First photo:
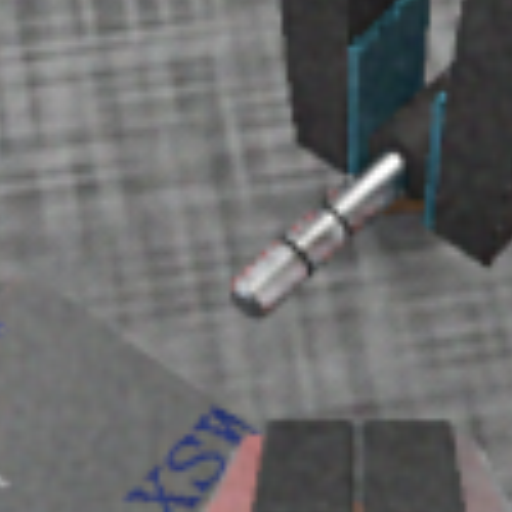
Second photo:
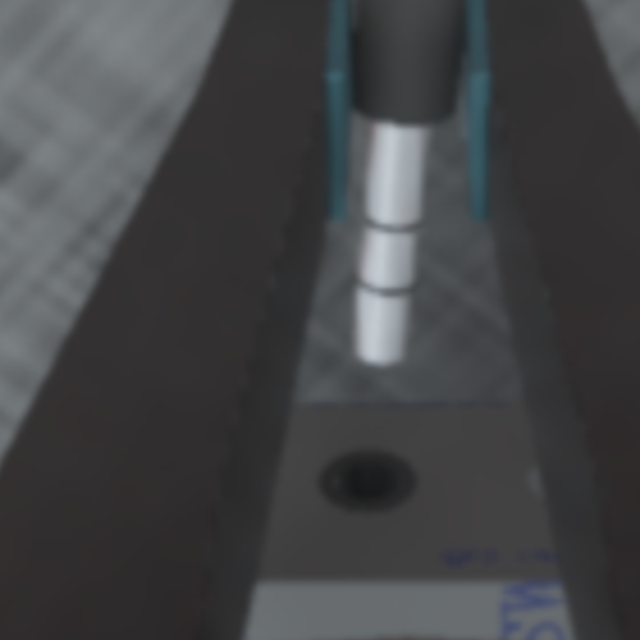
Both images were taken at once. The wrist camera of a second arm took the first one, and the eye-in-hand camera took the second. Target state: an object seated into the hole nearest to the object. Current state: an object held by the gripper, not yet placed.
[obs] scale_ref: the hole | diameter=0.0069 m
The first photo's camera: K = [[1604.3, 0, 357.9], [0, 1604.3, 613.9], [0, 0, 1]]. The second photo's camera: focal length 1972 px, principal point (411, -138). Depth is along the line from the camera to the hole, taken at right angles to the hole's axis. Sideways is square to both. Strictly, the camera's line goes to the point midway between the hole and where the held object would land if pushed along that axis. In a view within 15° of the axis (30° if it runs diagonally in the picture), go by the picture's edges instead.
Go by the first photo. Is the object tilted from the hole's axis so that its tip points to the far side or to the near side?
Far side

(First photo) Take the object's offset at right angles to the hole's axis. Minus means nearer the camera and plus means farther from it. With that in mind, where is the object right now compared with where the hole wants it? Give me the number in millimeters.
-4 mm

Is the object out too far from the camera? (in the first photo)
No

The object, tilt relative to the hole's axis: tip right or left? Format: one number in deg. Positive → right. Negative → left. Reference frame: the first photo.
-4

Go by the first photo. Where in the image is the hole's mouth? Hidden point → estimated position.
(140, 408)

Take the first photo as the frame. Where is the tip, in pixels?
(242, 304)

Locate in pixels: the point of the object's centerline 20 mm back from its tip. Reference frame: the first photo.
(347, 211)

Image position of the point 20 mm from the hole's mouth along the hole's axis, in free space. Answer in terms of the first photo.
(240, 305)

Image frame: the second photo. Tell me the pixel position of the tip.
(381, 352)

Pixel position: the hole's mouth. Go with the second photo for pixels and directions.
(367, 480)

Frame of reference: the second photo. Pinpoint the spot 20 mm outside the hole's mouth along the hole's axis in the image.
(366, 326)

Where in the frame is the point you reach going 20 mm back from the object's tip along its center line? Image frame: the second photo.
(395, 188)

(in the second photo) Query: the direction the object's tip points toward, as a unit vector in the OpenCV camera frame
[-0.08, 0.94, 0.34]

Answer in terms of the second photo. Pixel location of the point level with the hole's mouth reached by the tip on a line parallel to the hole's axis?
(382, 498)

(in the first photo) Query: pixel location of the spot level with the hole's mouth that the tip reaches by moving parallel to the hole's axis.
(147, 403)
